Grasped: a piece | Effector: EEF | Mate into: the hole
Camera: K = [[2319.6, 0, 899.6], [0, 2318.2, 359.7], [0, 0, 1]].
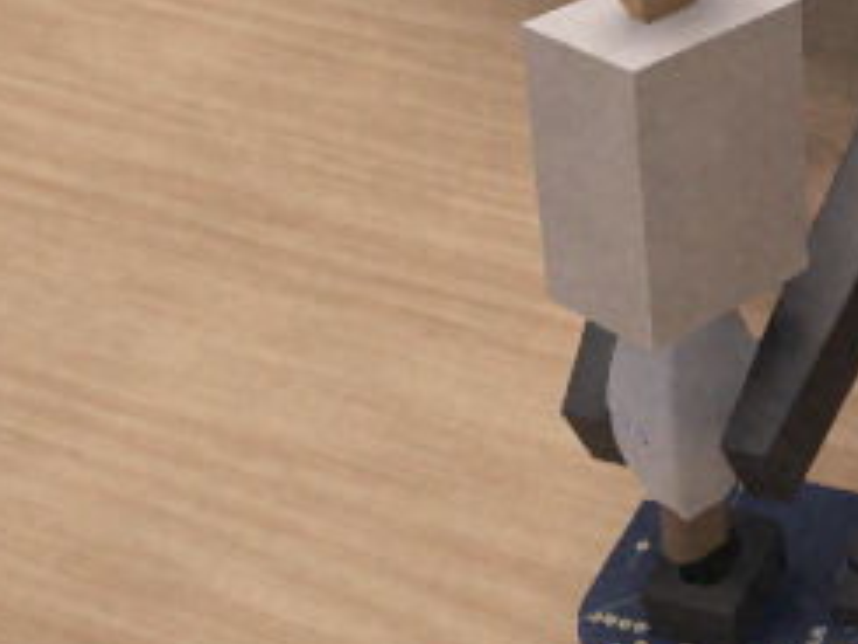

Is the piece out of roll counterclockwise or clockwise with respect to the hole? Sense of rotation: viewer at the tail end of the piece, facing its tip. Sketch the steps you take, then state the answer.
Across its tip, its midline runs from (669, 560) to (721, 528)
Matched to the hole, that would run from (680, 565) to (710, 524)
So it's rolled about 21° clockwise
So: Clockwise
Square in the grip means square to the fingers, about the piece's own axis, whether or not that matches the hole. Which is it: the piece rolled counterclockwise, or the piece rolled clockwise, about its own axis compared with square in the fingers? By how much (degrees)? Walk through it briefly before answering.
Across its tip, its midline runs from (669, 560) to (721, 528)
Square in the fingers, that would run from (680, 565) to (710, 524)
So it's rolled about 21° clockwise
So: 21° clockwise
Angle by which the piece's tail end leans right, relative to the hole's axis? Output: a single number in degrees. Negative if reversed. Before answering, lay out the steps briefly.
Tip at (695, 544)
50 mm back along its center line: (670, 137)
If it were straight, that would be at (624, 191)
The difference has a component of 56.1 px right
At about 10.4 px/mm, that's 56.1 / 10.4 = 5.4 mm
Its tail end leans asin(5.4 / 50) = 6° that way, so its tip points left
So: 6
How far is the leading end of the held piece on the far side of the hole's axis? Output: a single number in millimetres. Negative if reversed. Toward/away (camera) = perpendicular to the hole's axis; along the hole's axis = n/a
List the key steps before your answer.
Tip at (695, 544), hole at (711, 556)
Gap along the axis ≈ 0.9 mm
Pushed straight in, it lands at (696, 550)
Its miss has a component of 9.1 px farther from the camera
Scale that way ≈ 6.69 px/mm
Offset = 9.1 / 6.69 = 1.4 mm
So: 1.4
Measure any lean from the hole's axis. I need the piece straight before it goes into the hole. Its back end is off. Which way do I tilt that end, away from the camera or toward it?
Toward the camera.
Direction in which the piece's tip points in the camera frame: [0.00, 0.84, 0.54]
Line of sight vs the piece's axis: 53°
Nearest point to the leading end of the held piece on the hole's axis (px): (710, 550)
